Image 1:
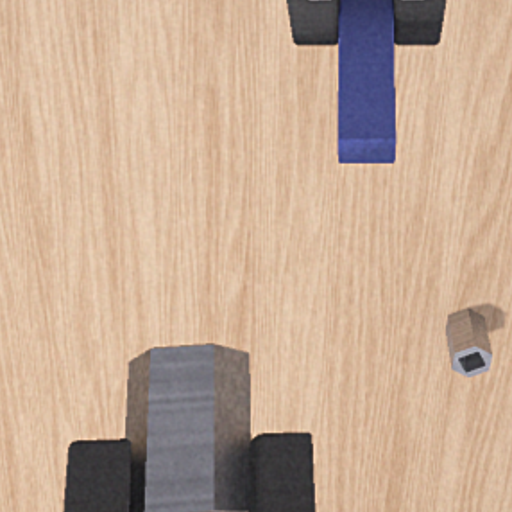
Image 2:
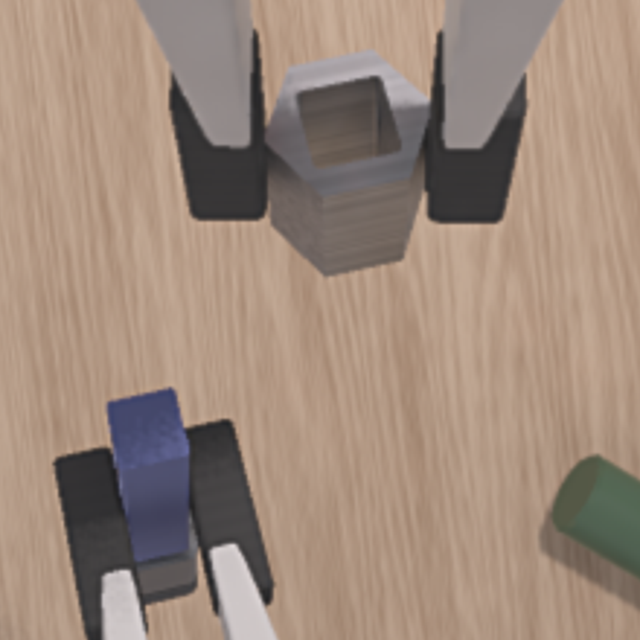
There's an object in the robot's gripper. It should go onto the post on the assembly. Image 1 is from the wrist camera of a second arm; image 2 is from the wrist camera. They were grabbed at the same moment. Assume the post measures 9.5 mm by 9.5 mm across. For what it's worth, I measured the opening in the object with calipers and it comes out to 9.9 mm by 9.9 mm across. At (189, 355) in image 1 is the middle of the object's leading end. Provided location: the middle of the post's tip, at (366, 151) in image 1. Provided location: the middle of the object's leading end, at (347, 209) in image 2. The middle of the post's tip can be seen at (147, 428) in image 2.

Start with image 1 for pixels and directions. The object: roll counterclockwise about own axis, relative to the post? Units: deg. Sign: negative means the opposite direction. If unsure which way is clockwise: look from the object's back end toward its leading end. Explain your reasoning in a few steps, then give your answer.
Across its leading end, its midline runs from (132, 359) to (246, 352)
Matched to the post, that would run from (132, 360) to (245, 351)
So it's rolled about 2° clockwise
Final answer: -2
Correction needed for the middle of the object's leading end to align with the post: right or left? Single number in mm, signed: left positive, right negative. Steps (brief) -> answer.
Leading end at (189, 355), post at (366, 151)
Gap along the axis ≈ 29.1 mm
Pushed straight on, it lands at (206, 182)
Its miss has a component of 158.5 px left
Scale that way ≈ 5.91 px/mm
Offset = 158.5 / 5.91 = 26.8 mm
Final answer: -26.8
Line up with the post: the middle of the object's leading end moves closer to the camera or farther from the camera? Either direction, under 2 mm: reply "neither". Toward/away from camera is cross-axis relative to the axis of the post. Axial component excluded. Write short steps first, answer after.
Image 1: leading end at (189, 355), post at (366, 151)
Image 2: leading end at (347, 209), post at (147, 428)
Let g be the gap along the axis, d the offset away from image 1's camera, and s the offset to the right in image 1
s ≈ -26.8 mm
In image 1 it looks 31.8 mm out along the axis: 0.91 g + 0.41 d + 0.04 s = 31.8
In image 2 it looks 23.8 mm out along the axis: 0.28 g + 0.96 d - 0.04 s = 23.8
Solving: g = 29.3 mm, d = 15.1 mm
Final answer: Closer
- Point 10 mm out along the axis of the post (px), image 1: (366, 210)
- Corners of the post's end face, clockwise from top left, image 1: (336, 139), (396, 139), (395, 163), (338, 163)
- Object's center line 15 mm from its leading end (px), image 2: (347, 152)
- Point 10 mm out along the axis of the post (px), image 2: (145, 406)
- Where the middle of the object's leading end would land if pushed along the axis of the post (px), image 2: (328, 294)
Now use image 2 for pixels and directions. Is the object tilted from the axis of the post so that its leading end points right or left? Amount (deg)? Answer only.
5° right
